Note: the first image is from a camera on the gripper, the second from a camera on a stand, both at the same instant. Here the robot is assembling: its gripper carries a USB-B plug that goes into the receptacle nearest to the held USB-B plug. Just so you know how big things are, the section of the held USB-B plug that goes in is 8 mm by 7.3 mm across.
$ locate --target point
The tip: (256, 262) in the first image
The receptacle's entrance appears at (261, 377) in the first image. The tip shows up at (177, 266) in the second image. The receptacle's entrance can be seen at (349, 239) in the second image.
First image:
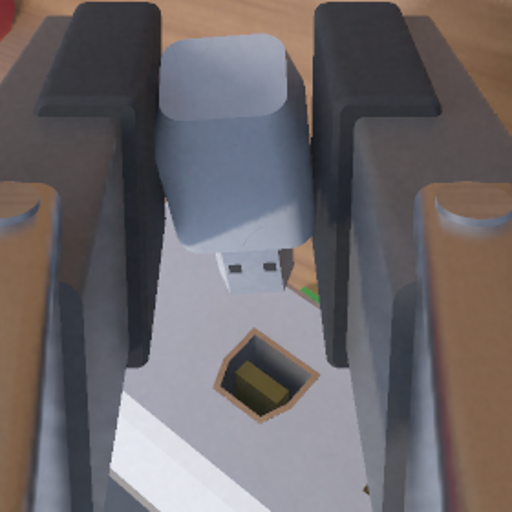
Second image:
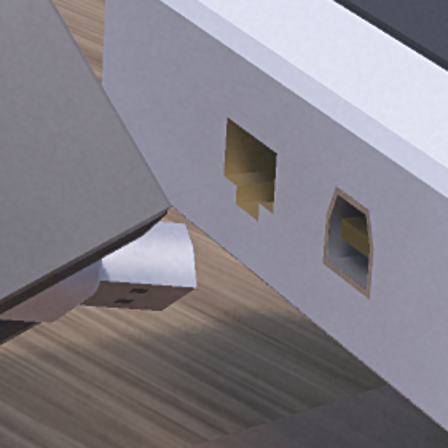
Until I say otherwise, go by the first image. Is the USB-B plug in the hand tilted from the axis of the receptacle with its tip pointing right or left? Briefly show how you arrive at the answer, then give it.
Tip at (256, 262)
30 mm back along its center line: (226, 95)
If it were straight, that would be at (257, 50)
The difference has a component of 30.4 px left
At about 11.22 px/mm, that's 30.4 / 11.22 = 2.7 mm
Its rear end leans asin(2.7 / 30) = 5° that way, so its tip points right
Answer: Right
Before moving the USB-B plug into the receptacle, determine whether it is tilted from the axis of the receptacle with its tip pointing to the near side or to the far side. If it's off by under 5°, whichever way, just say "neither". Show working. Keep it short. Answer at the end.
Tip at (256, 262)
30 mm back along its center line: (226, 95)
If it were straight, that would be at (257, 50)
The difference has a component of 40.0 px to the near side
At about 7.5 px/mm, that's 40.0 / 7.5 = 5.3 mm
Its rear end leans asin(5.3 / 30) = 10° that way, so its tip points to the far side
Answer: Far side
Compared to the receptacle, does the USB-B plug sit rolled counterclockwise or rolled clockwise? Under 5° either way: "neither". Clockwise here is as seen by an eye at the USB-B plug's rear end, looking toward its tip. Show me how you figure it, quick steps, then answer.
Across its tip, its midline runs from (219, 264) to (293, 260)
Matched to the receptacle, that would run from (228, 242) to (286, 283)
So it's rolled about 40° counterclockwise
Answer: Counterclockwise
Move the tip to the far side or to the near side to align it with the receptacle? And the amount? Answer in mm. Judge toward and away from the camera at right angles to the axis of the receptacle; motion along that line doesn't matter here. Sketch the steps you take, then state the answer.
The first image: tip at (256, 262), receptacle at (261, 377)
The second image: tip at (177, 266), receptacle at (349, 239)
Let g be the gap along the axis, d the offset away from the first image's camera, and s the offset to the right in the first image
s ≈ -0.7 mm
In the first image it looks 11.6 mm out along the axis: 0.55 g + 0.84 d = 11.6
In the second image it looks 17.9 mm out along the axis: 0.88 g - 0.11 d + 0.46 s = 17.9
Solving: g = 20.7 mm, d = 0.2 mm
Answer: Near side, 0.2 mm
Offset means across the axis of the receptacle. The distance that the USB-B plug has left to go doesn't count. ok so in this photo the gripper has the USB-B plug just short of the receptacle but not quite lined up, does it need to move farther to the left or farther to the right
farther to the right
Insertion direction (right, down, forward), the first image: [0.01, 0.80, 0.60]
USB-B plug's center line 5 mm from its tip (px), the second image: (134, 262)
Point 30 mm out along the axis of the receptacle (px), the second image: (92, 276)
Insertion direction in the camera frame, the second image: [0.92, -0.11, 0.38]
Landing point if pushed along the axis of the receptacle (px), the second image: (353, 241)
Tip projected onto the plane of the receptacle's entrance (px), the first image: (256, 374)
